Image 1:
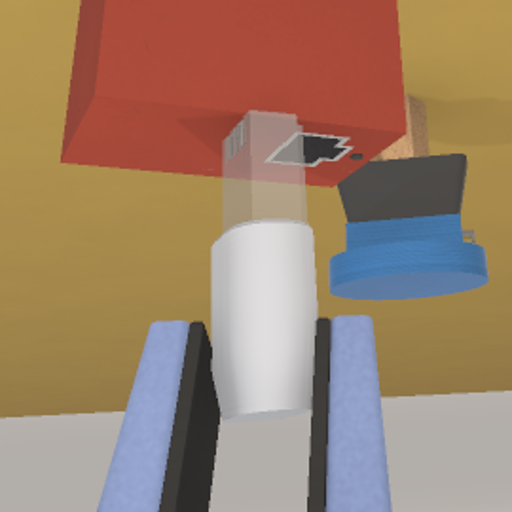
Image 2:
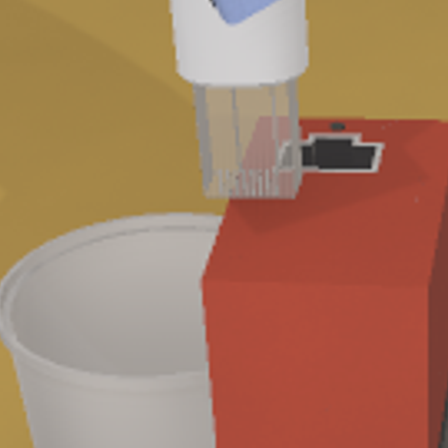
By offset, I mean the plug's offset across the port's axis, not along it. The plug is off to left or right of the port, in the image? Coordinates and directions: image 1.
Left

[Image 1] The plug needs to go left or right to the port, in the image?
Right

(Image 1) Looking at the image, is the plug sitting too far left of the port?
Yes

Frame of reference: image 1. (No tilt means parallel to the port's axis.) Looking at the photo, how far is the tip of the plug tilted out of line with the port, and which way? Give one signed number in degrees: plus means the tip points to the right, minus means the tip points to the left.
-2°

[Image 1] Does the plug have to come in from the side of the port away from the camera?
No
